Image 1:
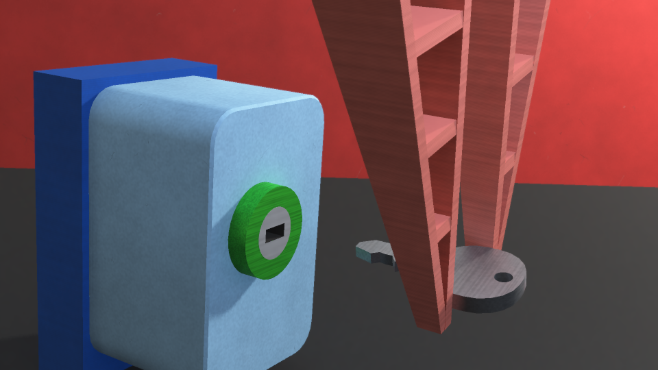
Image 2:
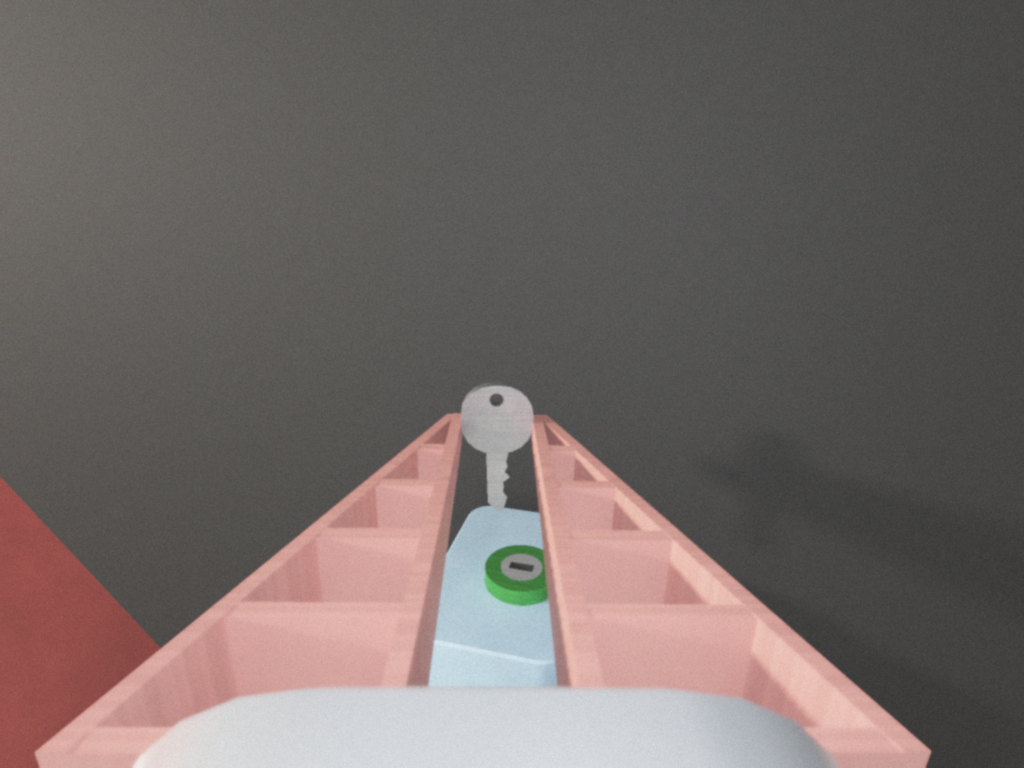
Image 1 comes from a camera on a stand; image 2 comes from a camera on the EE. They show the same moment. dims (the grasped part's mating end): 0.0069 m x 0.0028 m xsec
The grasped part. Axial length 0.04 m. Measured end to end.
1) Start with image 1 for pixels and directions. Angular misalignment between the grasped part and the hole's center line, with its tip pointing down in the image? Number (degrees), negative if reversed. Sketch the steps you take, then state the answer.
Tip at (358, 249)
30 mm back along its center line: (478, 278)
If it were straight, that would be at (475, 280)
The difference has a component of 2.3 px up in the image
At about 4.6 px/mm, that's 2.3 / 4.6 = 0.5 mm
Its tail end leans asin(0.5 / 30) = 1° that way, so its tip points down in the image
Final answer: 1
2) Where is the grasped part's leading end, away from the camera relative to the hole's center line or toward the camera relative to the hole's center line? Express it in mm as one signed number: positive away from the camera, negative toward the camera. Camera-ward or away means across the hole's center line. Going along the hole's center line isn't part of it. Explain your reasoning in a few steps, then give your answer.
Image 1: tip at (358, 249), hole at (274, 233)
Image 2: tip at (499, 508), hole at (521, 566)
Let g be the gap along the axis, d the offset away from image 1's camera, and s the offset downward in image 1
s ≈ -1.3 mm
In image 1 it looks 19.8 mm out along the axis: 0.84 g + 0.55 d = 19.8
In image 2 it looks -7.2 mm across the axis (right is positive): -0.85 d + 0.53 s = -7.2
Solving: g = 18.6 mm, d = 7.7 mm
Final answer: 7.7
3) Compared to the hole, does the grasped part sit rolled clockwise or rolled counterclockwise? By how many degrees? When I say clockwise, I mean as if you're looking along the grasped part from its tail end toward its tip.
Counterclockwise, 14°
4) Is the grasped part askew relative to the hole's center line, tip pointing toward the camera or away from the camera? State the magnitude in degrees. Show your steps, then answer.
If it were straight, the grasped part would be seen about 62° from end-on
It's seen about 64° from end-on
Its tail end leans 64 - 62 = 2° away from the camera, so its tip points toward the camera
Final answer: Toward, 2°
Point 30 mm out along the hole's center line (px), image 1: (384, 262)
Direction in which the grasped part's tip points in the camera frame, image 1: [-0.86, -0.18, 0.48]
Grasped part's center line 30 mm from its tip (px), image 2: (497, 416)
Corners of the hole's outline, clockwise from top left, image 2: (511, 561), (534, 565), (532, 572), (508, 568)
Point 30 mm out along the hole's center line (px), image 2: (524, 480)
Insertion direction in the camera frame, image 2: [-0.02, 0.95, 0.32]
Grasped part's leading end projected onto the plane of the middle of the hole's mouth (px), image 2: (498, 559)
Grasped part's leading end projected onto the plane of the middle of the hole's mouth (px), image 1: (293, 232)
